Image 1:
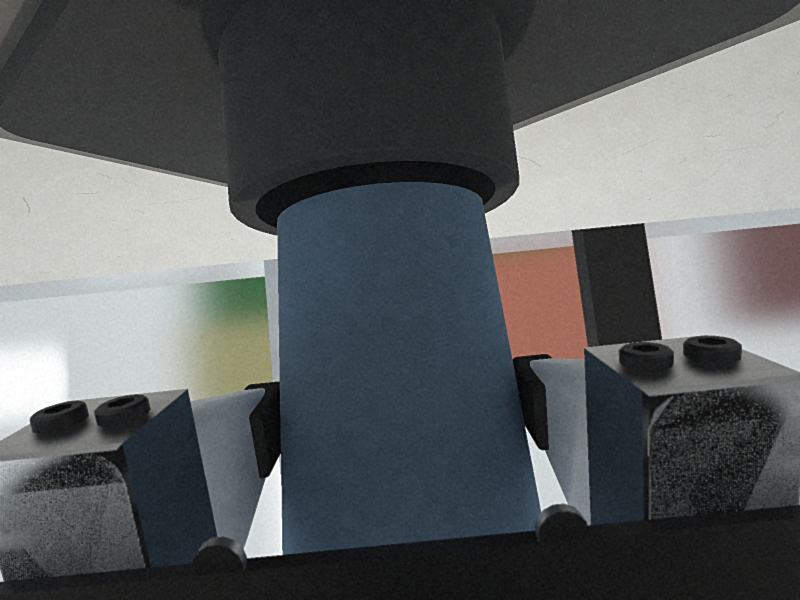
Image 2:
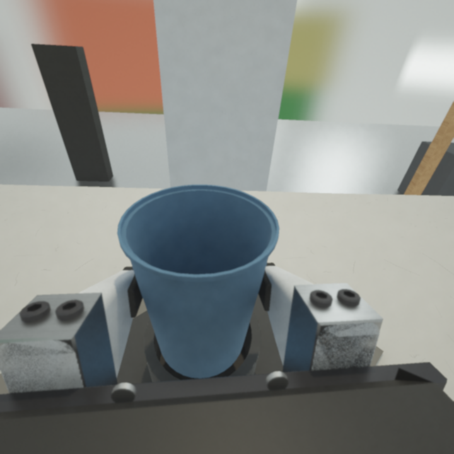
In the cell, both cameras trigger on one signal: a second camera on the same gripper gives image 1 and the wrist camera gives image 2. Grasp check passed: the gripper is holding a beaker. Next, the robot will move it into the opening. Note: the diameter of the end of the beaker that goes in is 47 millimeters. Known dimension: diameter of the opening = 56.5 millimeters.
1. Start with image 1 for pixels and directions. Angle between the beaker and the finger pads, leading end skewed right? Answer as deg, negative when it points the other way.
0.0

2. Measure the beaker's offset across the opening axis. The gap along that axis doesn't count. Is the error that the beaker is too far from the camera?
No

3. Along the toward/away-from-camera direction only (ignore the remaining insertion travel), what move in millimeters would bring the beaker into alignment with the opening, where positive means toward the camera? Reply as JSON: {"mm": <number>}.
{"mm": -4}
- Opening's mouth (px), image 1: [377, 207]
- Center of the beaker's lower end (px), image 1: [381, 218]
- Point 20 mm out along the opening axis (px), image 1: [385, 289]
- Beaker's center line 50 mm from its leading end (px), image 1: [403, 436]
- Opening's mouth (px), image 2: [203, 330]
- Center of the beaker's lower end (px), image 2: [202, 332]
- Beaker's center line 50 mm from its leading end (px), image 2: [201, 269]
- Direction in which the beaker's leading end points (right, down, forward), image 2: [-0.05, 0.82, 0.57]
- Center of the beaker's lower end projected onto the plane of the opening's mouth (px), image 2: [202, 336]
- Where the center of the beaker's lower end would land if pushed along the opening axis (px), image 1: [379, 202]
